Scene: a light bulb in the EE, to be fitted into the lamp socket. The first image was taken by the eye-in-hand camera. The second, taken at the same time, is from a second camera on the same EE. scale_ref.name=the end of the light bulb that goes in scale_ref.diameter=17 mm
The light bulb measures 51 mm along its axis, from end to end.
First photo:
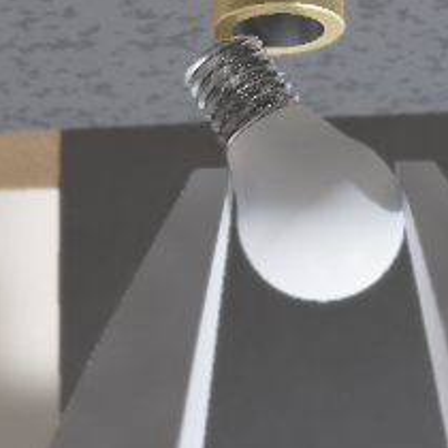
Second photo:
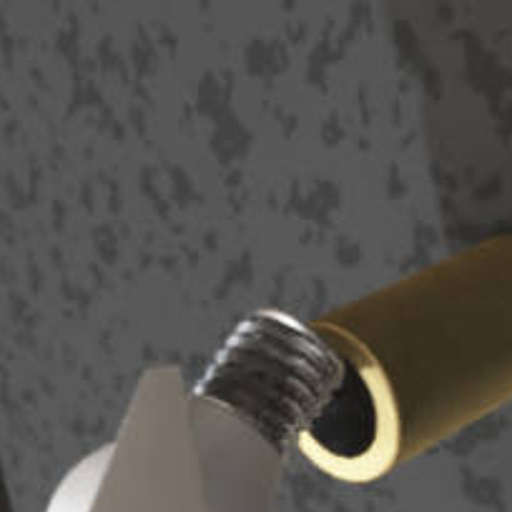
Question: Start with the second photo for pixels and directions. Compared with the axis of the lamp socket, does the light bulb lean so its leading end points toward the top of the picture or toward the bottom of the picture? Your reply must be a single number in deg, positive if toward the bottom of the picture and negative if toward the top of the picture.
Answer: -27
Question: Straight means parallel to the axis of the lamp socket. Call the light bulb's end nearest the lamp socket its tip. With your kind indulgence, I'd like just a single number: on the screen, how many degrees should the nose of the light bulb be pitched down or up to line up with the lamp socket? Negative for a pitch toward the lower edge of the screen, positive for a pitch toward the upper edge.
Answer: -27°
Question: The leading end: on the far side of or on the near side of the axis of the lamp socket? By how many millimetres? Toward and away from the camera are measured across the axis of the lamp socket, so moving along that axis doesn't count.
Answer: 5 mm to the near side
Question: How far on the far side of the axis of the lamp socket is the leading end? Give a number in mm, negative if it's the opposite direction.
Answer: -5
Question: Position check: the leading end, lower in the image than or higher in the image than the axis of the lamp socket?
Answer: Higher
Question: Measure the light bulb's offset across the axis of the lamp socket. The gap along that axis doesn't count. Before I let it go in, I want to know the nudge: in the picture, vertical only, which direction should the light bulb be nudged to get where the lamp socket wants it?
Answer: Down
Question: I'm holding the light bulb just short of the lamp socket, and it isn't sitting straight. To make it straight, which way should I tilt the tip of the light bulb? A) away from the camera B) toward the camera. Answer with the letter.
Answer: A
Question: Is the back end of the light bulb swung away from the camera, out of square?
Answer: Yes
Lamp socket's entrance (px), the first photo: x=278, y=31
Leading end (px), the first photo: x=220, y=59
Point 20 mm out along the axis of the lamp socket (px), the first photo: x=281, y=131
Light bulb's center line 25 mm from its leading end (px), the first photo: x=289, y=166
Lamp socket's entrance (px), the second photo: x=332, y=404
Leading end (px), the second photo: x=296, y=344
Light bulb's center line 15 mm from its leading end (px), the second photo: x=239, y=425
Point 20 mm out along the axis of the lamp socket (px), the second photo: x=233, y=455
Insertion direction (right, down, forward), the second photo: [0.76, -0.39, 0.52]
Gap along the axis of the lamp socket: 5 mm
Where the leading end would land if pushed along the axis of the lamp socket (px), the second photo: x=321, y=333
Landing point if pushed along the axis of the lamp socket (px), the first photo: x=220, y=35
